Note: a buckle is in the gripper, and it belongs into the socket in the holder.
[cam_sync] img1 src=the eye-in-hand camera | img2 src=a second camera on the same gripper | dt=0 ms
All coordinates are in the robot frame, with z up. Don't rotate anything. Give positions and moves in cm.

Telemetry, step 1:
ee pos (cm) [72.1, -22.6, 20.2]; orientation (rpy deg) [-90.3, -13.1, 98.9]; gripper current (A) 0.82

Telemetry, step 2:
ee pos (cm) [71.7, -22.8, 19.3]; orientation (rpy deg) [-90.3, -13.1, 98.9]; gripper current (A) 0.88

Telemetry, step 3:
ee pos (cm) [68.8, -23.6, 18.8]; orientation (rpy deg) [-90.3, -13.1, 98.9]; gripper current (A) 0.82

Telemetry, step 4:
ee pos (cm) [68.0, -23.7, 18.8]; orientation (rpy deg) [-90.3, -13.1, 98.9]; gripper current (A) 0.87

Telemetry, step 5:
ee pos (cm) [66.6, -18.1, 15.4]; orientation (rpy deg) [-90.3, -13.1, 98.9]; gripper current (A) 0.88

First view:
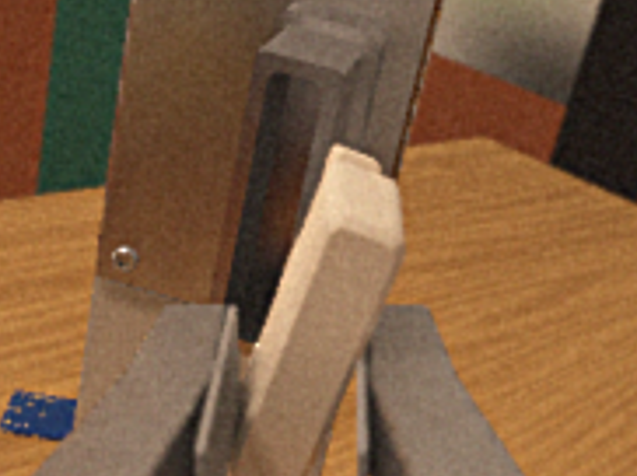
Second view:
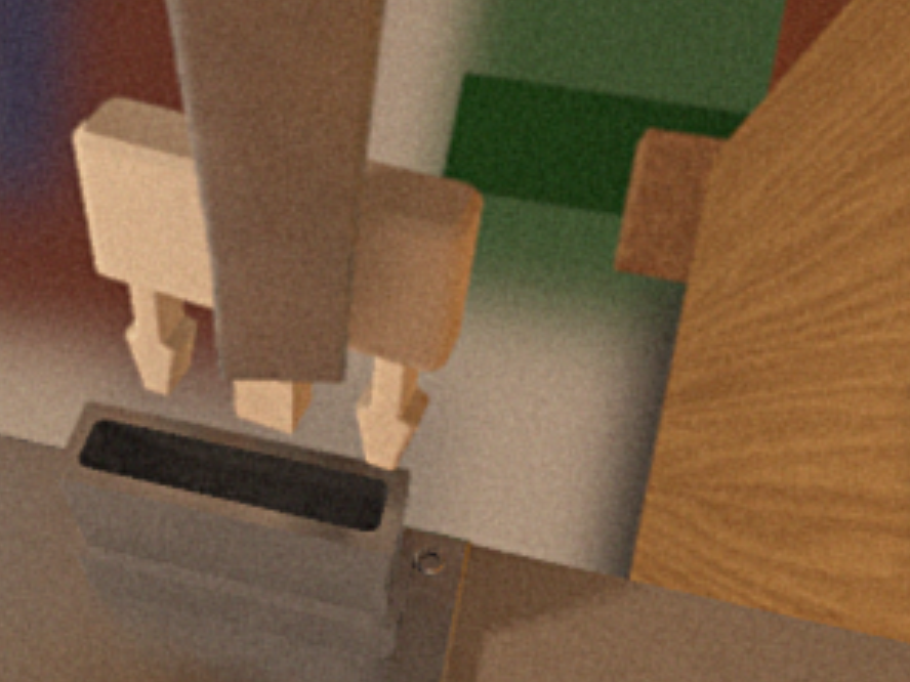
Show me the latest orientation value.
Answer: [-90.3, -13.1, 98.9]
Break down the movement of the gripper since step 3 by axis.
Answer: [-2.2, 5.5, -3.4]
